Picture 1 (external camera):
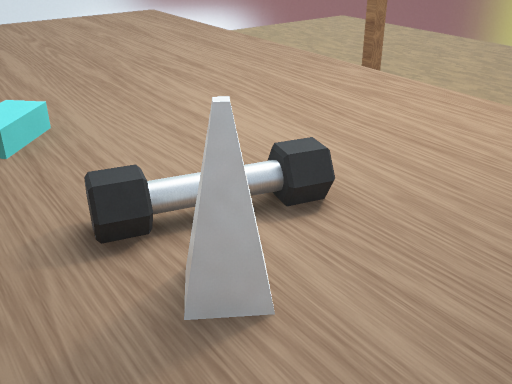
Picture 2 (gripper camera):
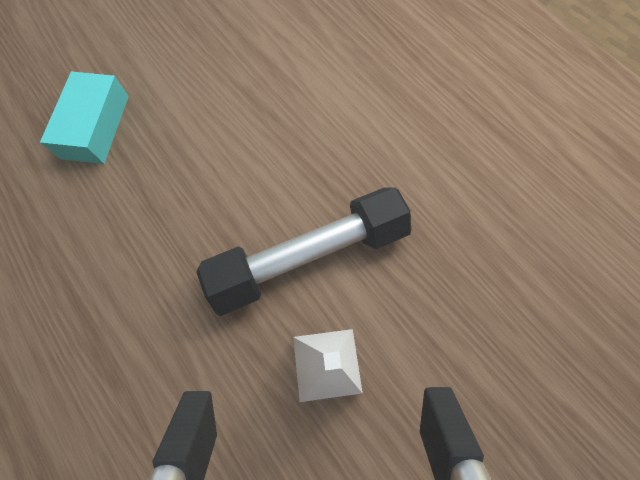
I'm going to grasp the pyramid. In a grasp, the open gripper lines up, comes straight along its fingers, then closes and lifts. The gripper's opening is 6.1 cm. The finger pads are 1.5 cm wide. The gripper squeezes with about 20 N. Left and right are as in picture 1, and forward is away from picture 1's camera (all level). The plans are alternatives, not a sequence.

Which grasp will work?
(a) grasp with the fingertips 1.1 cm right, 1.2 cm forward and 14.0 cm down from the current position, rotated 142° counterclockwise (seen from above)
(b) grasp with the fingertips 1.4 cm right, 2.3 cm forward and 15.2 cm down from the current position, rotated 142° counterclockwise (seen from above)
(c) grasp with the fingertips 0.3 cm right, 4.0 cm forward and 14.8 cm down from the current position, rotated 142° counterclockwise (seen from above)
(a)

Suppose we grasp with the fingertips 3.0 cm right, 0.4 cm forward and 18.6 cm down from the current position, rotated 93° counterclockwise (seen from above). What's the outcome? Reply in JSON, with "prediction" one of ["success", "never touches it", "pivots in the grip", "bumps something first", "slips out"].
{"prediction": "bumps something first"}

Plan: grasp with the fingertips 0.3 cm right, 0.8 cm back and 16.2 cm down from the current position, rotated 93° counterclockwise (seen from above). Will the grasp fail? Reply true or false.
true

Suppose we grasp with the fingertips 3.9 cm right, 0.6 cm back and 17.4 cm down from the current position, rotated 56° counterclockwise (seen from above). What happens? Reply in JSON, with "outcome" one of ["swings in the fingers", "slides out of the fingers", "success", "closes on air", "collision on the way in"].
{"outcome": "closes on air"}

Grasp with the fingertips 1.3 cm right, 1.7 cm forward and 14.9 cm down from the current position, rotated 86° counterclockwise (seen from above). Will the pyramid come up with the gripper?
Yes.

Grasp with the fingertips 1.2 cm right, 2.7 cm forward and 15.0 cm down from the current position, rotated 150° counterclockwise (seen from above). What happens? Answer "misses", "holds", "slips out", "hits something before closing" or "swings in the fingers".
slips out

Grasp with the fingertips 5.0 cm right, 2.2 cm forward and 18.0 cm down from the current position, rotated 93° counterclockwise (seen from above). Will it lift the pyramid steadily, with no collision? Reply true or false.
false

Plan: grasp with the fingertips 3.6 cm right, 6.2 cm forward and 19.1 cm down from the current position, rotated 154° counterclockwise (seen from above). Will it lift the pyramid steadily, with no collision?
No

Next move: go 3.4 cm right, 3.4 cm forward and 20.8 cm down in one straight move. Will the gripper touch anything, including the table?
Yes

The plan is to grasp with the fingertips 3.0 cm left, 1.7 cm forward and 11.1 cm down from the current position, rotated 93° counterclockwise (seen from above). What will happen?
It's held firmly, and lifts cleanly.

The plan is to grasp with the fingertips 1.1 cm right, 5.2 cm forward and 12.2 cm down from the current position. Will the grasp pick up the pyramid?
Yes

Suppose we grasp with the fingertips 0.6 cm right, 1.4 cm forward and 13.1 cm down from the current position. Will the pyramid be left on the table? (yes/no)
no

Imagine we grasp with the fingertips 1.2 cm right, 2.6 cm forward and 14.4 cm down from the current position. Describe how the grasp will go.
It's held firmly, and lifts cleanly.

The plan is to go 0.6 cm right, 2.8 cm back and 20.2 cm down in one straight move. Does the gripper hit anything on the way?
Yes
